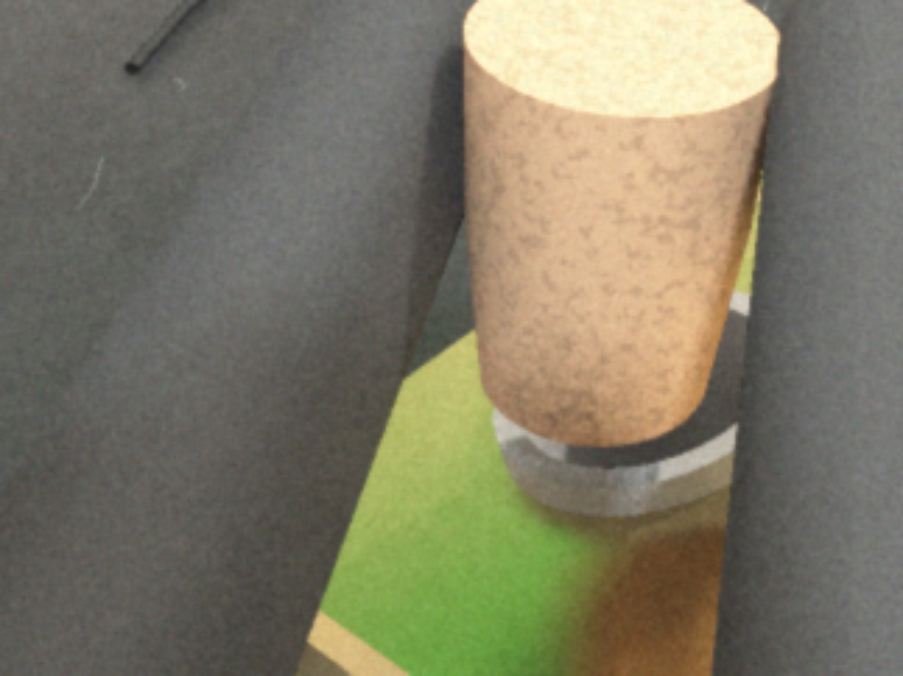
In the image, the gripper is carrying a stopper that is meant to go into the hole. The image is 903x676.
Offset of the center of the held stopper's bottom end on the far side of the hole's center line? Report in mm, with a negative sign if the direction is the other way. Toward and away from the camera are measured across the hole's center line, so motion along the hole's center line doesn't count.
-7.8
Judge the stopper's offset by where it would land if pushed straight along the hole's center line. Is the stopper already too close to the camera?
Yes
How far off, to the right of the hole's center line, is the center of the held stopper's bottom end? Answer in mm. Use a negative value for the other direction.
-3.9
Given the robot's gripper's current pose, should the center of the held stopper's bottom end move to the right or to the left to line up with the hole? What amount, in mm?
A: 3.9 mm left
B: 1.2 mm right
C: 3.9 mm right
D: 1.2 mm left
C
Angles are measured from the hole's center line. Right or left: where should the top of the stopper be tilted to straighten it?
left
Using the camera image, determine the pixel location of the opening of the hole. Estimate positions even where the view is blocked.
(646, 379)
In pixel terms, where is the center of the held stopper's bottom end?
(594, 370)
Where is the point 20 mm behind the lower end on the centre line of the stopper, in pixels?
(614, 158)
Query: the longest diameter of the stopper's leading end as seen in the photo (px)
227
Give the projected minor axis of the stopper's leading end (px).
143
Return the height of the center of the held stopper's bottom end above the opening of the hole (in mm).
8.1
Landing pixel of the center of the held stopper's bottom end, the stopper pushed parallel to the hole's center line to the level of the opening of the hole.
(616, 448)
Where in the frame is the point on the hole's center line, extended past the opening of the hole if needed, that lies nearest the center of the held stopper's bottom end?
(626, 303)
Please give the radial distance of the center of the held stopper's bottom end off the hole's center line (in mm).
8.8
